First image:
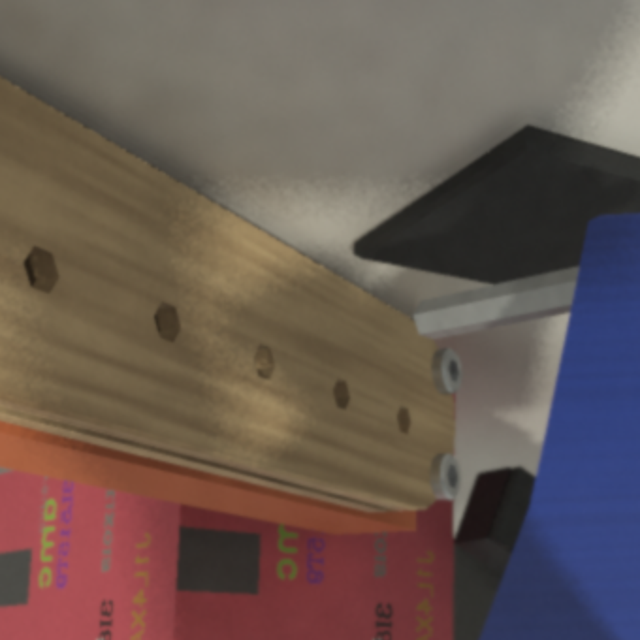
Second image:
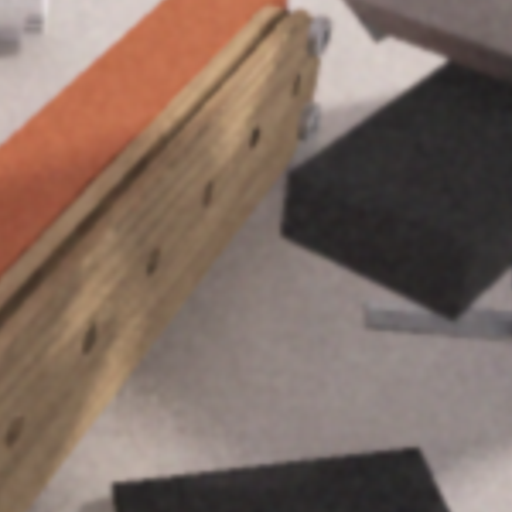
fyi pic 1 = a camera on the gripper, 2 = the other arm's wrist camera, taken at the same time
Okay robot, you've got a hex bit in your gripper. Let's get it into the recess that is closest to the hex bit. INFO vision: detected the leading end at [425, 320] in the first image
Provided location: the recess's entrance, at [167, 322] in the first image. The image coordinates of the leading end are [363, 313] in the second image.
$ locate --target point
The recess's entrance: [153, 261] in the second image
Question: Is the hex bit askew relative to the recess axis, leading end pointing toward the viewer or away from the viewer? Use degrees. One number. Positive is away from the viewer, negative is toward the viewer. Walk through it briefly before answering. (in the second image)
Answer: If it were straight, the hex bit would be seen about 80° from end-on
It's seen about 94° from end-on
Its back end leans 94 - 80 = 14° away from the viewer, so its leading end points toward the viewer
Answer: -14
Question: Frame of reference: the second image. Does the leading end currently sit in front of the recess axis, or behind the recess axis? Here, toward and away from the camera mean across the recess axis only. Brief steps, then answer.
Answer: The second image: leading end at [363, 313], recess at [153, 261]
The first image: leading end at [425, 320], recess at [167, 322]
Let g be the gap along the axis, d the offset away from the second image's camera, and s the offset downward in the second image
s ≈ -1.7 mm
In the second image it looks 24.8 mm out along the axis: 0.94 g + 0.33 d = 24.8
In the first image it looks 2.3 mm across the axis (down is positive): -0.86 d - 0.51 s = 2.3
Solving: g = 27.0 mm, d = -1.7 mm
Answer: In front
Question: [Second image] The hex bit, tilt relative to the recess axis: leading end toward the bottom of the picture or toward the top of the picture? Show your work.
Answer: Leading end at [363, 313]
10 mm back along its center line: [453, 321]
If it were straight, that would be at [450, 341]
The difference has a component of 19.9 px toward the top of the picture
At about 8.9 px/mm, that's 19.9 / 8.9 = 2.2 mm
Its back end leans asin(2.2 / 10) = 13° that way, so its leading end points toward the bottom of the picture
Answer: Down
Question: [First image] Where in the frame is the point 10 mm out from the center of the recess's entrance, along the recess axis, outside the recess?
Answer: [259, 312]
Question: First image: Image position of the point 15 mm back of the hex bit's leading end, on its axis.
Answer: [558, 293]
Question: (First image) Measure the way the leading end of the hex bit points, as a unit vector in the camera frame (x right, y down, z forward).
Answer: [-0.81, 0.10, 0.57]
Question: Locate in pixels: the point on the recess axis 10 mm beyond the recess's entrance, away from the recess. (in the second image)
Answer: [227, 285]
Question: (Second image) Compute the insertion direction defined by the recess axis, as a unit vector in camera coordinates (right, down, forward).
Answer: [-0.88, -0.27, 0.38]
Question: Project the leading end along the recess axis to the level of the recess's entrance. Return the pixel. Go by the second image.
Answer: [153, 246]
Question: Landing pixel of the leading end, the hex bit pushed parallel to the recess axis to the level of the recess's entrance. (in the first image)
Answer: [167, 346]
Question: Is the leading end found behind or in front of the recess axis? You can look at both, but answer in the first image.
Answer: In front
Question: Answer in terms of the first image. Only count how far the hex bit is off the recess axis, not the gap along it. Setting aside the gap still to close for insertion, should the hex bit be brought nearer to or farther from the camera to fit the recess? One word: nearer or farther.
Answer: farther
